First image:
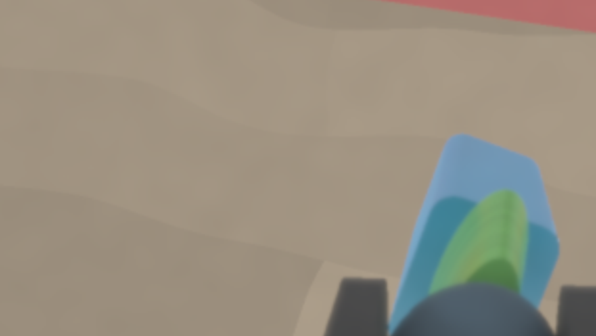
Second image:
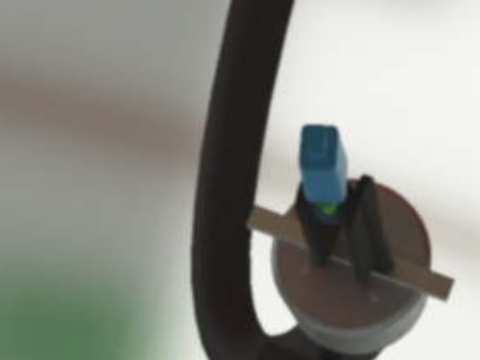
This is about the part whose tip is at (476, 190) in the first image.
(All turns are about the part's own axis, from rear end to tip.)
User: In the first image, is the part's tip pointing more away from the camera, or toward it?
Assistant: away
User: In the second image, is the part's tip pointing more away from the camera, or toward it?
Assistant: toward
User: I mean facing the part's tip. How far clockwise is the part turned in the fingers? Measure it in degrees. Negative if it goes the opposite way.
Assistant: -18.2
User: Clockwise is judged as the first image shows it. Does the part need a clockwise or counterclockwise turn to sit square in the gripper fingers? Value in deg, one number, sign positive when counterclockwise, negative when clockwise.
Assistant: 18.2
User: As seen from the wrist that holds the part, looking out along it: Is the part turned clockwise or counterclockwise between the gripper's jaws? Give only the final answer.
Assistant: clockwise
